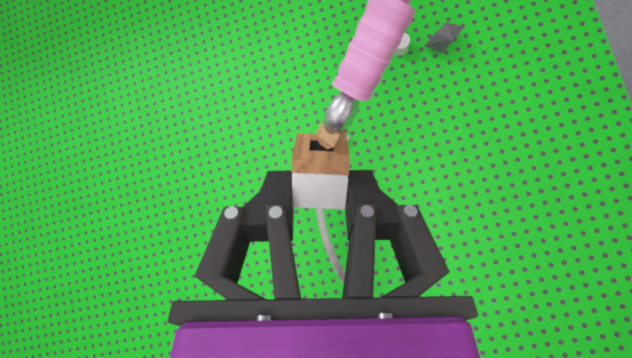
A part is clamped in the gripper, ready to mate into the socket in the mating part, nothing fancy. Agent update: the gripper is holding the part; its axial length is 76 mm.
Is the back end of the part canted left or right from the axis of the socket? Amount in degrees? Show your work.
Tip at [325, 145]
30 mm back along its center line: [362, 68]
If it were straight, that would be at [330, 60]
The difference has a component of 33.4 px right
At about 3.14 px/mm, that's 33.4 / 3.14 = 10.6 mm
Its back end leans asin(10.6 / 30) = 21° that way, so its tip points left
=> right, 21 degrees

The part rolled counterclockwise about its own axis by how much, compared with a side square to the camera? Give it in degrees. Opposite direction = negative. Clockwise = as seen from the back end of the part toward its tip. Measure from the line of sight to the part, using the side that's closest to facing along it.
-16

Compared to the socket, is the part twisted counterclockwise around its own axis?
no
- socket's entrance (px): [321, 145]
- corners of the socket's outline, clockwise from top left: [310, 140], [332, 140], [332, 151], [309, 150]
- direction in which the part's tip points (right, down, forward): [-0.38, 0.76, 0.53]
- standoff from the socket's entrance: 1.0 mm
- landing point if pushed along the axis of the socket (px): [325, 148]
